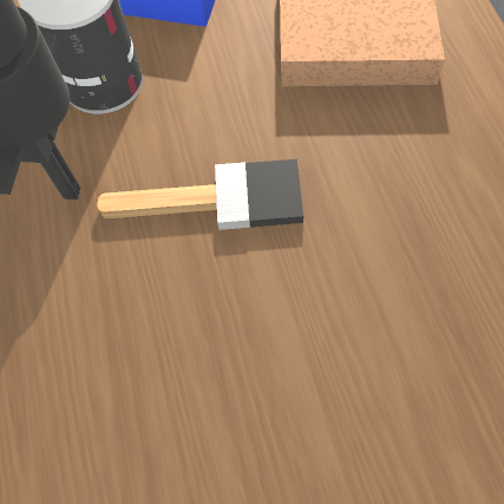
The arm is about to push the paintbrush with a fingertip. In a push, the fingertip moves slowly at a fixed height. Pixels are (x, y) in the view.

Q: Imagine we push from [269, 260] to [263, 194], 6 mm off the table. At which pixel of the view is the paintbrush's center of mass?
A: [223, 196]

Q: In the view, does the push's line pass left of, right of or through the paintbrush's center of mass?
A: Right of it

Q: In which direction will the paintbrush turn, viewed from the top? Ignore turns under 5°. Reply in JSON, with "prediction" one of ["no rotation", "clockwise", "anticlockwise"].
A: {"prediction": "anticlockwise"}
